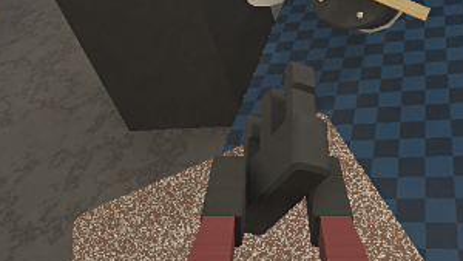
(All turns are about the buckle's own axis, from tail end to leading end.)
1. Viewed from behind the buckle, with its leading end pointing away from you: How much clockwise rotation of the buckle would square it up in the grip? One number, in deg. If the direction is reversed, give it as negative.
-25
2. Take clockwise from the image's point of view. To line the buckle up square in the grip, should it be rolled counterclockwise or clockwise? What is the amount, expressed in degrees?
25° counterclockwise
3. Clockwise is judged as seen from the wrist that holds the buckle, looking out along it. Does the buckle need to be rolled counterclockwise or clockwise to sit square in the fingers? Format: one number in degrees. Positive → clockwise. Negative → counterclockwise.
-25
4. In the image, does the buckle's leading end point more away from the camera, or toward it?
Away
